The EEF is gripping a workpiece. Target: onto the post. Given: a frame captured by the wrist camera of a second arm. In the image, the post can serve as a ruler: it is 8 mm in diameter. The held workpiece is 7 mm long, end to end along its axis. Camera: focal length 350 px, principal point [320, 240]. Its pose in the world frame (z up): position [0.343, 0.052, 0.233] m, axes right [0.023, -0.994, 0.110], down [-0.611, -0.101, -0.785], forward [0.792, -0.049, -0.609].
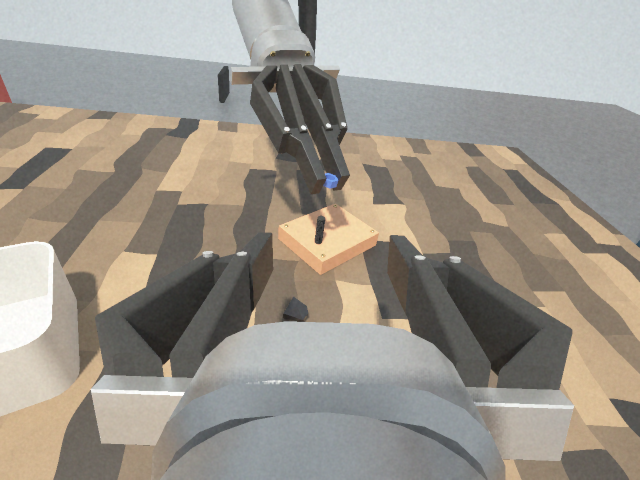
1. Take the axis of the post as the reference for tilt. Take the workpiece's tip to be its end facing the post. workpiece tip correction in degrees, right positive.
7.4
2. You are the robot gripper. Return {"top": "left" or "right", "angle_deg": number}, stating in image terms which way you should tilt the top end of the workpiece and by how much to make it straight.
{"top": "left", "angle_deg": 7.4}
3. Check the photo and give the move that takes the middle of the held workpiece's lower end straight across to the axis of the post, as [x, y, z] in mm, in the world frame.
[6.7, 1.5, 0.0]
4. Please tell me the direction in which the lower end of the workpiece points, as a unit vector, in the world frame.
[0.01, 0.13, -0.99]
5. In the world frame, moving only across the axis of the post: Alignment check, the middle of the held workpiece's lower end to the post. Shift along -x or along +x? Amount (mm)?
+x, 7 mm
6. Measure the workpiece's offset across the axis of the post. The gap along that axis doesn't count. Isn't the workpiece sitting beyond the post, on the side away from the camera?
No
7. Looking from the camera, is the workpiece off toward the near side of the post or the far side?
Near side
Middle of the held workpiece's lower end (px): [328, 184]
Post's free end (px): [321, 217]
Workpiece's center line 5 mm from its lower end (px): [329, 179]
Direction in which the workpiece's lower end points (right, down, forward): [-0.24, 0.76, 0.60]
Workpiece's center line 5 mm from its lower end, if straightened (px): [328, 179]
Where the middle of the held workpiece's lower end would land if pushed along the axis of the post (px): [322, 222]
